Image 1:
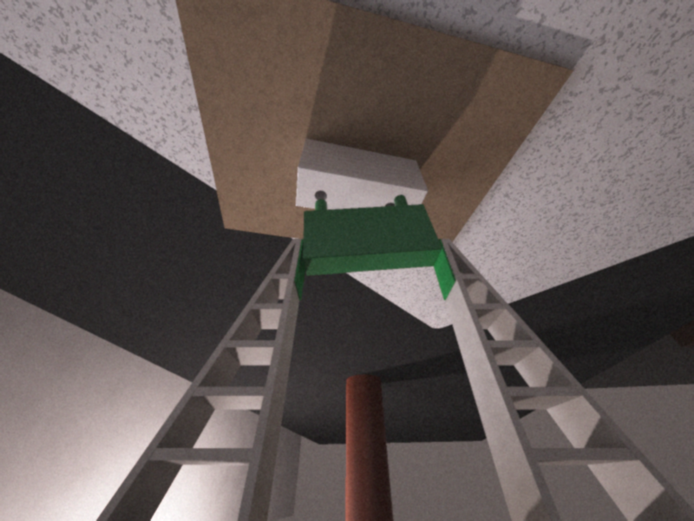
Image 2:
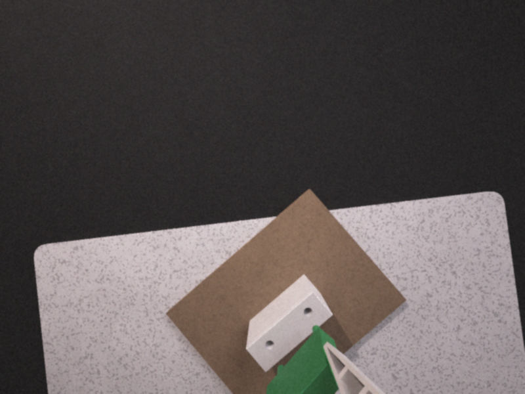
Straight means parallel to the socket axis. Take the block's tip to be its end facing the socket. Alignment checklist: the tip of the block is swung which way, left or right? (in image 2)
right

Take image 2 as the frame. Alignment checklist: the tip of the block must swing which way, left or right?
left

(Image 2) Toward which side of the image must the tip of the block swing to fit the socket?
Left

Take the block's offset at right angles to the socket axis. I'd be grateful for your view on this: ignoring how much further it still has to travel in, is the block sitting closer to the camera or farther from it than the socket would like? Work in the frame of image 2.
farther

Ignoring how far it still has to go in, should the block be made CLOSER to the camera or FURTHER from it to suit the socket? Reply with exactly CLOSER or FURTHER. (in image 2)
CLOSER

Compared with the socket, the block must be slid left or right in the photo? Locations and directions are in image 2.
Left

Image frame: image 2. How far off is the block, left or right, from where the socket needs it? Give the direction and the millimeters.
4.3 mm right

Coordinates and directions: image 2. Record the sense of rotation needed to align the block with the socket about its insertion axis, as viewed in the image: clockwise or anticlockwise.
clockwise

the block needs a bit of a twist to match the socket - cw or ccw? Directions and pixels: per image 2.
cw

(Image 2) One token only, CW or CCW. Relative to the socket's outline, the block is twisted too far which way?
CCW
